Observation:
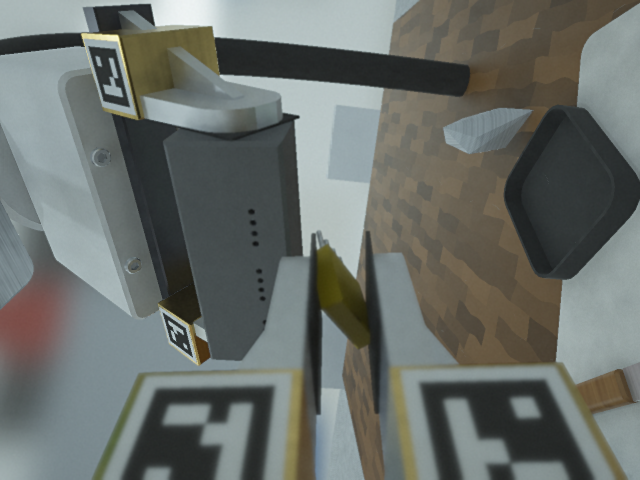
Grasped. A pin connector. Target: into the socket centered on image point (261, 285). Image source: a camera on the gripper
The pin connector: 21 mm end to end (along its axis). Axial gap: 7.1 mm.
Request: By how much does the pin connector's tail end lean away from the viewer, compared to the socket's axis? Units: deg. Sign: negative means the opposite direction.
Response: 0

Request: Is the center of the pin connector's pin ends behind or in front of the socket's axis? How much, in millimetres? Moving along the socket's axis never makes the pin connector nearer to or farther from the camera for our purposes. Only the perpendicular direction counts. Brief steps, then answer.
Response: Tip at [329, 245], socket at [261, 285]
Gap along the axis ≈ 7.1 mm
Pushed straight in, it lands at [332, 227]
Its miss has a component of 74.9 px toward the viewer
Scale that way ≈ 3.86 px/mm
Offset = 74.9 / 3.86 = 19.4 mm
Answer: In front, 19.4 mm

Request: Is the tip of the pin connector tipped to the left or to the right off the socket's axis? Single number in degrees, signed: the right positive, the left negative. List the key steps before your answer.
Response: Tip at [329, 245]
20 mm back along its center line: [349, 321]
If it were straight, that would be at [317, 314]
The difference has a component of 32.8 px to the right
At about 6.59 px/mm, that's 32.8 / 6.59 = 5.0 mm
Its tail end leans asin(5.0 / 20) = 14° that way, so its tip points to the left
Answer: -14

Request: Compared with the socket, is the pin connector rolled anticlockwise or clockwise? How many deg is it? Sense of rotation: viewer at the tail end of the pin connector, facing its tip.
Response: Anticlockwise, 30°

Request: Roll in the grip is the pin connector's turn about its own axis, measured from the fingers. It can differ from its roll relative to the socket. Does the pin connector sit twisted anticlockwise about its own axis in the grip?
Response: Yes
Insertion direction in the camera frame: [0.10, -0.51, 0.86]
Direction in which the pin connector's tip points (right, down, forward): [-0.14, -0.56, 0.81]
